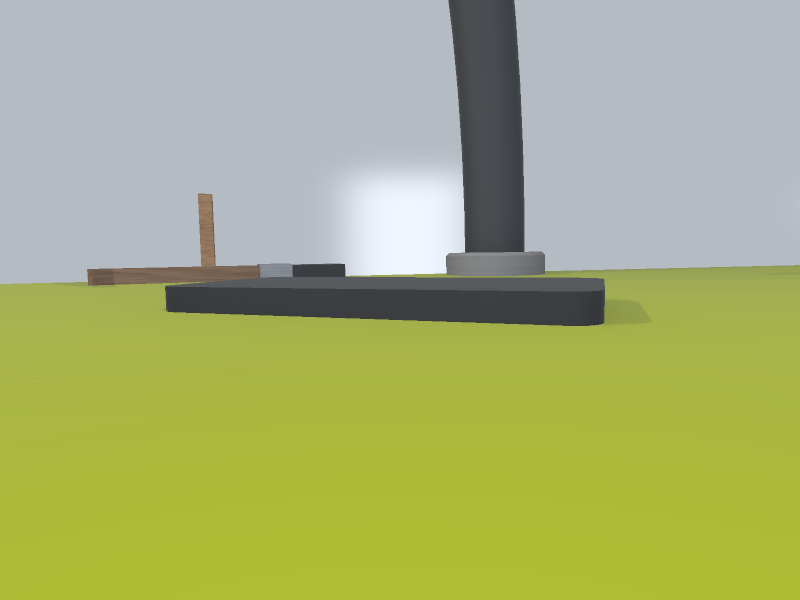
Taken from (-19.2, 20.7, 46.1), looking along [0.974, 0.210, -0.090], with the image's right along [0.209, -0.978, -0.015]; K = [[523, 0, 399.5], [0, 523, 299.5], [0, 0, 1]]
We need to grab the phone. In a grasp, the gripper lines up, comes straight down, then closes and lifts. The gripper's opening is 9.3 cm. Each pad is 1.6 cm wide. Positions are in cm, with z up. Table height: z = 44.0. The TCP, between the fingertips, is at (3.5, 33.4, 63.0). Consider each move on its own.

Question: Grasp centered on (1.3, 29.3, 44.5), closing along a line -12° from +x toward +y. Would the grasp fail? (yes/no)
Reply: no

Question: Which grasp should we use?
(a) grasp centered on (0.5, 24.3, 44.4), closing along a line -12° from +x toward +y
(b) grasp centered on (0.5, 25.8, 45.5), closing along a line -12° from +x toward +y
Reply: (a)

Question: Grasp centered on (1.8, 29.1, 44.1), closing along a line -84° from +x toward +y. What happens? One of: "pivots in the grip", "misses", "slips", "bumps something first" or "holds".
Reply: bumps something first

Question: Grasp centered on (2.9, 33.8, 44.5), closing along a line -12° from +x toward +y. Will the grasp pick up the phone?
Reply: No

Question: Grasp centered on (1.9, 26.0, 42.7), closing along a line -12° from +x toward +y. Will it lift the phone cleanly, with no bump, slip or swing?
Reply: No.

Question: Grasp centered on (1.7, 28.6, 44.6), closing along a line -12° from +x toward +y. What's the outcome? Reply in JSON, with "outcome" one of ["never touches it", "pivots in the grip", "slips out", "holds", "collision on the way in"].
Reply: {"outcome": "holds"}
